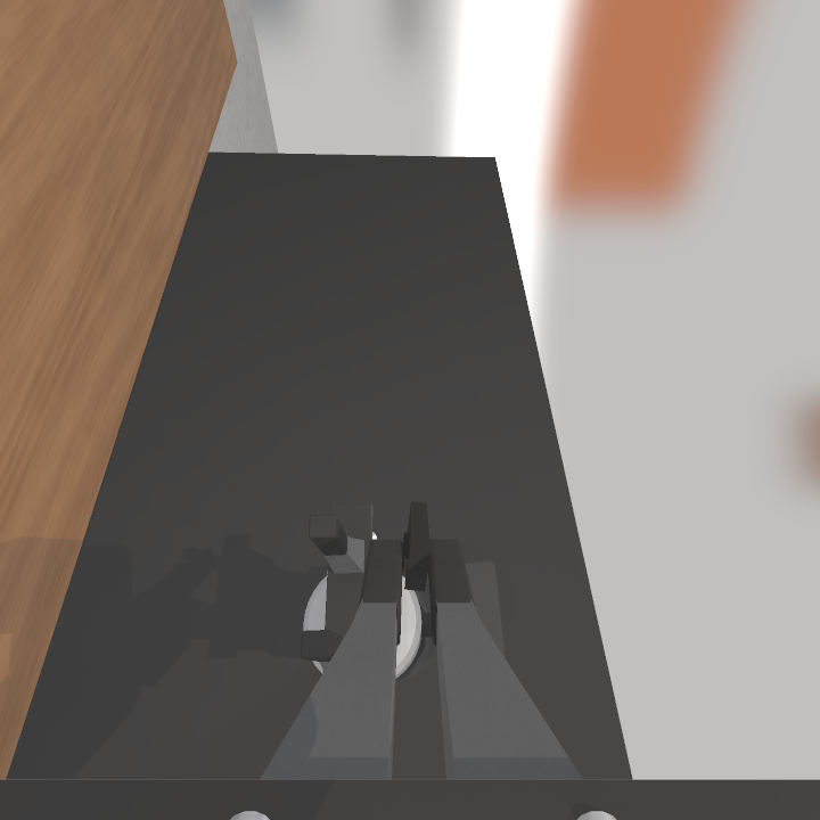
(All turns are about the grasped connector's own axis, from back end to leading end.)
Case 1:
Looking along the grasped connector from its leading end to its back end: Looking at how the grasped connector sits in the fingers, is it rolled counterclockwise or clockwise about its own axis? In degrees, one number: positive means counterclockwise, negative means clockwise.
7

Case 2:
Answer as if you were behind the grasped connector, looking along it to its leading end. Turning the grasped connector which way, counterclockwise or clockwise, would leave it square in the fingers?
Counterclockwise

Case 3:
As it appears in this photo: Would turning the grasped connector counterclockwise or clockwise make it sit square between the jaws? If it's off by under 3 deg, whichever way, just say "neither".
Counterclockwise

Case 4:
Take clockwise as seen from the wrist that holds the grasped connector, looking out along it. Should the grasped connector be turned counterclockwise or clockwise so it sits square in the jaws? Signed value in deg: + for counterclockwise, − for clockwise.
7
